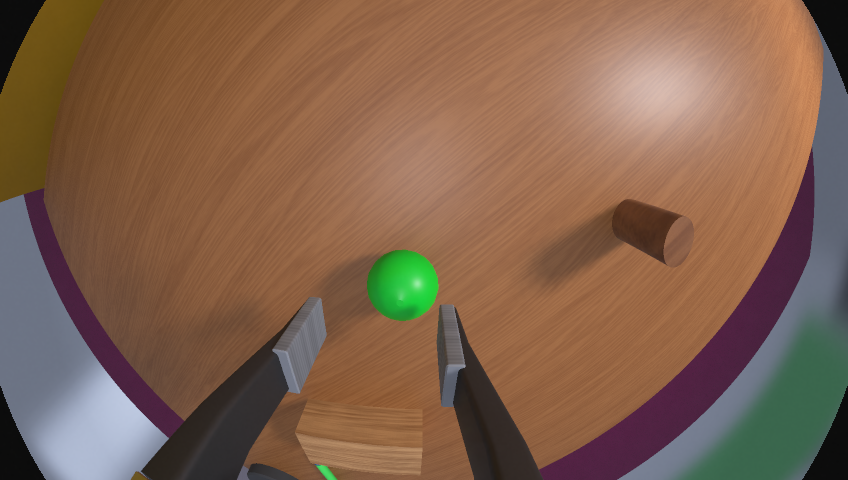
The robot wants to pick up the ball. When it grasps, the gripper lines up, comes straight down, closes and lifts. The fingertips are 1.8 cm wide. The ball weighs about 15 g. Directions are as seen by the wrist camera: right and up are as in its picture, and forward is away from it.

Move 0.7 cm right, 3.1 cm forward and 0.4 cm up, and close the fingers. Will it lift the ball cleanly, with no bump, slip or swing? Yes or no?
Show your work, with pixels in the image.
Open fingertips: [355, 297] and [448, 301]
Their height above the table: 1.5 cm
Way in: clear.
The fingers overlap it by 2.2 cm from their tips.
Width at the pads: 3.6 cm
Once gripped, the pads press on it about 10° from head-on.
Weight: about 15 g
Center of mass: [402, 285], 1.0 cm horizontally from the middle of where it's gripped
The pads can hold that.
Answer: Yes
